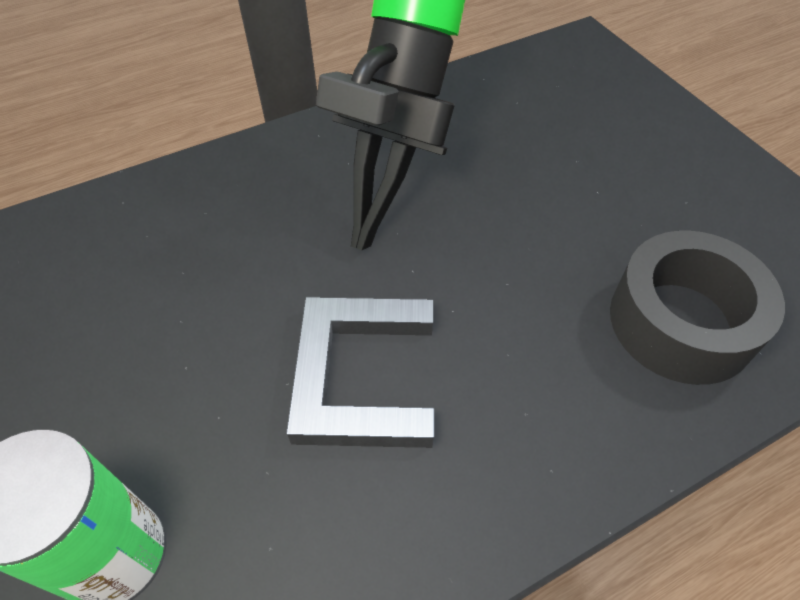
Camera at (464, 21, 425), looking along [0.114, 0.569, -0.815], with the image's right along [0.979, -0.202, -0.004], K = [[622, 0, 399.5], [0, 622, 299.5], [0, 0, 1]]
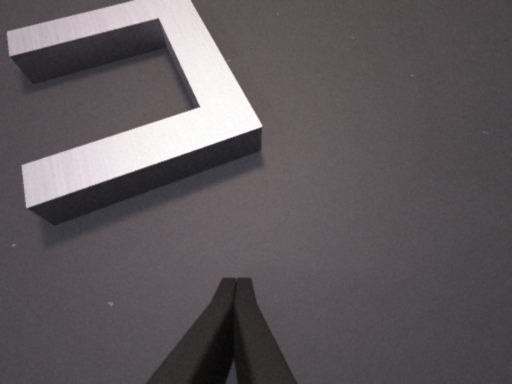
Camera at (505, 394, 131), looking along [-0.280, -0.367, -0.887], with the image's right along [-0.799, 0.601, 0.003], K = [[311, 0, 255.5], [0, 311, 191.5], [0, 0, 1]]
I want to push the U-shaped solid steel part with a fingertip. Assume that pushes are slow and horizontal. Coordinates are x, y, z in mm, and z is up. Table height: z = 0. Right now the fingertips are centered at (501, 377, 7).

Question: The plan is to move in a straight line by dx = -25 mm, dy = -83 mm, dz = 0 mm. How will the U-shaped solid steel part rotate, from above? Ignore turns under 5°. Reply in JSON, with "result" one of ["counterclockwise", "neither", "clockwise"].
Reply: {"result": "neither"}
